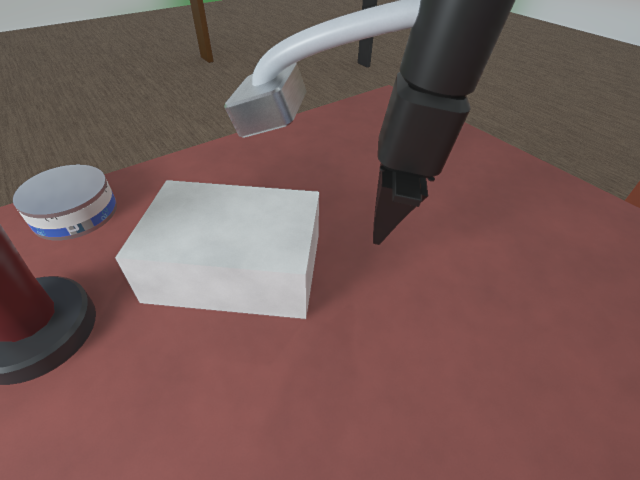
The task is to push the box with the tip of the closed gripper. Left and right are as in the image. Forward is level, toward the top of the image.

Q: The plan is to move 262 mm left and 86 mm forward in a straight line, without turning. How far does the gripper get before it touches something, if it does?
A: About 52 mm
